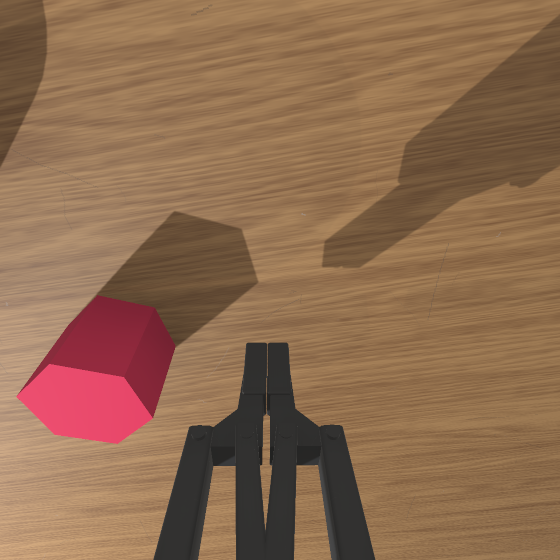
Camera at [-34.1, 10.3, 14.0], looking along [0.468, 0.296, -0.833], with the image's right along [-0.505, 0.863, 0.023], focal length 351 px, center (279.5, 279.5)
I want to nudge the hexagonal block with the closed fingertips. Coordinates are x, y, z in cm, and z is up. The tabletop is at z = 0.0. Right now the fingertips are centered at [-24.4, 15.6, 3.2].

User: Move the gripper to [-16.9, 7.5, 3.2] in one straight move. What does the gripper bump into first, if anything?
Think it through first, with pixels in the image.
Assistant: Path of the gripper's tip: [267, 353] to [33, 394]
Height above the table: 3.2 cm to 3.2 cm
After 4.5 cm, a finger hits the hexagonal block at [141, 403].
Answer: The hexagonal block
